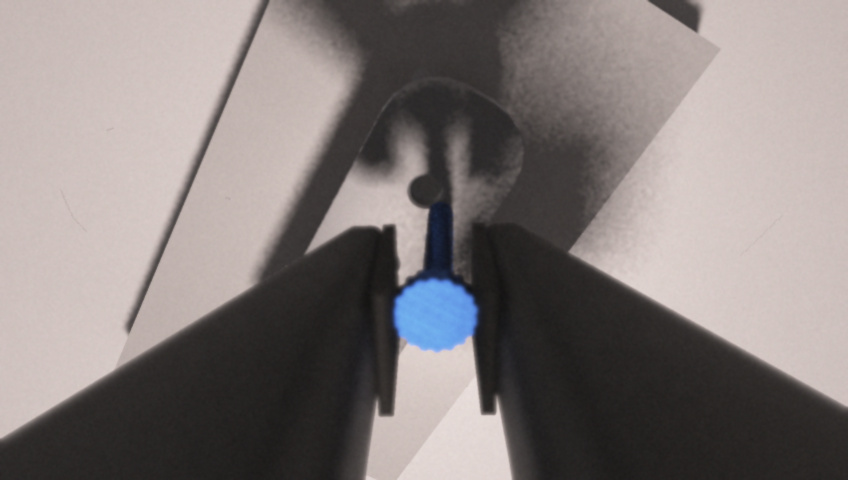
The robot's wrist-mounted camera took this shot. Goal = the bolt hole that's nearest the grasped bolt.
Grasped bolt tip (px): [441, 212]
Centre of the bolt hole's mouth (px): [426, 191]
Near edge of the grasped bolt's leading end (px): [440, 201]
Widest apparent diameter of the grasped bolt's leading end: 25 px
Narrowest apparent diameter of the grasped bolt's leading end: 23 px
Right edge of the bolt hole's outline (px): [442, 191]
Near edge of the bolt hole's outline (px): [425, 176]
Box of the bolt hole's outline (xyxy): [409, 176, 442, 206]
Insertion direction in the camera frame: [0.01, -0.45, 0.90]
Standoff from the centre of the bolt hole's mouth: 1.2 mm
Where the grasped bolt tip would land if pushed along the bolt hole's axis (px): [440, 209]
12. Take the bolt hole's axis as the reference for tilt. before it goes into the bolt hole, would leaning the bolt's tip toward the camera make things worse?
no
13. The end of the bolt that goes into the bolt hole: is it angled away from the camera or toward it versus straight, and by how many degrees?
Away from the camera, 2°
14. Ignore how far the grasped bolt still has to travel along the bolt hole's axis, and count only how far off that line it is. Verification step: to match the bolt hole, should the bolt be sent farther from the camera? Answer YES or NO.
NO
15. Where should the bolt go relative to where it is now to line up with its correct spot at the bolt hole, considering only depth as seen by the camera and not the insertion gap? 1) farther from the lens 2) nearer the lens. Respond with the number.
2
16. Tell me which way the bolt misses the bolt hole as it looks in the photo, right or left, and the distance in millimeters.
Right, 2.3 millimeters
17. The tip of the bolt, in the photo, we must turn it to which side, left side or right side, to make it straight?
left
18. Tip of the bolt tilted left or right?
Right
